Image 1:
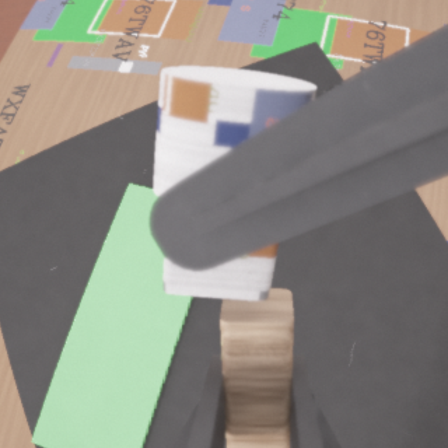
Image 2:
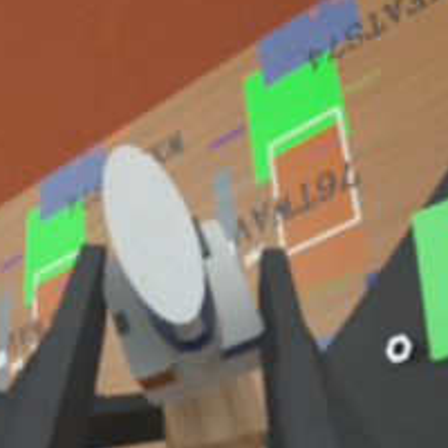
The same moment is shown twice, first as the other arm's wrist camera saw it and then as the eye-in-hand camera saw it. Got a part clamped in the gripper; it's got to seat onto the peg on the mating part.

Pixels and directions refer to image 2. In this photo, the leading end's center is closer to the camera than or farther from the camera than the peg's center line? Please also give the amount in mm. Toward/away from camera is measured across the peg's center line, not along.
Farther, 7.2 mm

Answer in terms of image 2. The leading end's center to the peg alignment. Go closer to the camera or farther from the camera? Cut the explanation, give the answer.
Closer

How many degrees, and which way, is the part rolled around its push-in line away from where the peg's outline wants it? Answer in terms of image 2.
5° counterclockwise.

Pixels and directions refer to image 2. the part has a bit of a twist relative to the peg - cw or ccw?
ccw

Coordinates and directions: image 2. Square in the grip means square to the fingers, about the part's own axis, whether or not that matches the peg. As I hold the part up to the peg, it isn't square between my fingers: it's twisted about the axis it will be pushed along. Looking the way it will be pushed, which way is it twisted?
Counterclockwise

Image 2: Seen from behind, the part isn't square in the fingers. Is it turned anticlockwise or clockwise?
anticlockwise

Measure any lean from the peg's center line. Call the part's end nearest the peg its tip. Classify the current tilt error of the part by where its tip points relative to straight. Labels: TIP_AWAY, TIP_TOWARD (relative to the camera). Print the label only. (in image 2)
TIP_AWAY

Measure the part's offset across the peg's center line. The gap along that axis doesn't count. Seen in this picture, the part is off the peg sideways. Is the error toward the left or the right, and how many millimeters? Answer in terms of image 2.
Toward the left, 3.7 mm

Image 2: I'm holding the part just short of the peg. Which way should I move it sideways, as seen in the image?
Right.
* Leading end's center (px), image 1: [215, 267]
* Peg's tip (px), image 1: [257, 304]
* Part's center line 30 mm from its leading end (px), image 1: [234, 120]
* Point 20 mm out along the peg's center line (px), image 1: [256, 210]
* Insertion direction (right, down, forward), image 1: [0.00, 0.91, 0.42]
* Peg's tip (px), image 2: [213, 400]
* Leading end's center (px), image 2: [191, 333]
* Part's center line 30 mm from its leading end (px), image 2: [161, 255]
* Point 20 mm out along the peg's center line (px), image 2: [216, 339]
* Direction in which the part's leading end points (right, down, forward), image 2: [0.12, 0.55, 0.83]
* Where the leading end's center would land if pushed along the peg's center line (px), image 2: [191, 361]
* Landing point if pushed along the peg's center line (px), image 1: [217, 308]

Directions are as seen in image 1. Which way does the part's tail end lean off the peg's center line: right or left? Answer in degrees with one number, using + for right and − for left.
8

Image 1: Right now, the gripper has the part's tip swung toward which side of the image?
Left
